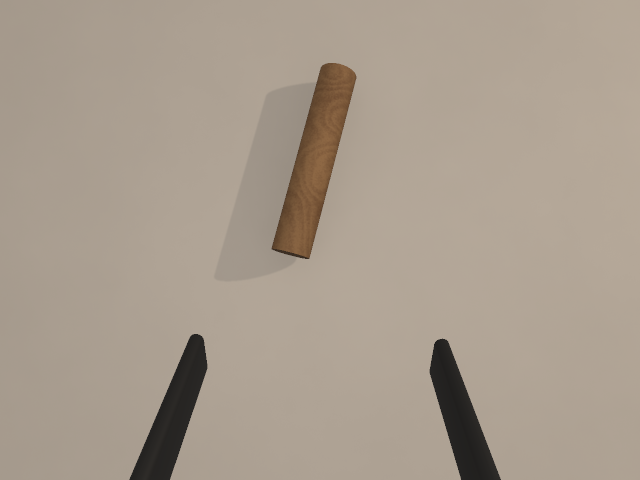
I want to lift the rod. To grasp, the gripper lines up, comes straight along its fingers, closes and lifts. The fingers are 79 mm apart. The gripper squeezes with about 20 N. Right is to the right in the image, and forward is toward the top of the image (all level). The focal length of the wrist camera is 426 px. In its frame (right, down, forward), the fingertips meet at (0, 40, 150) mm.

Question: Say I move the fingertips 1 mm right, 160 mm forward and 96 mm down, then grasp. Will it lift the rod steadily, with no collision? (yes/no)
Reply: no

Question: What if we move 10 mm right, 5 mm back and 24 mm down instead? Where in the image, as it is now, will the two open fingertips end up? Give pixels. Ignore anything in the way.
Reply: (247, 357) and (441, 361)

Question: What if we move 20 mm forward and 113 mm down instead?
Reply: (255, 294) and (382, 297)

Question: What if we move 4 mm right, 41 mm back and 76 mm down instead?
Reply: (250, 414) and (403, 417)

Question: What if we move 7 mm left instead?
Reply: (186, 351) and (411, 355)

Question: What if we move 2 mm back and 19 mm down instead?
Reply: (218, 351) and (419, 355)

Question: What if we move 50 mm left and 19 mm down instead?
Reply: (92, 345) and (291, 349)

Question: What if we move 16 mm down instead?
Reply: (217, 346) and (420, 350)

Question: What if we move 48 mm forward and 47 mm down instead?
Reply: (236, 235) and (402, 238)
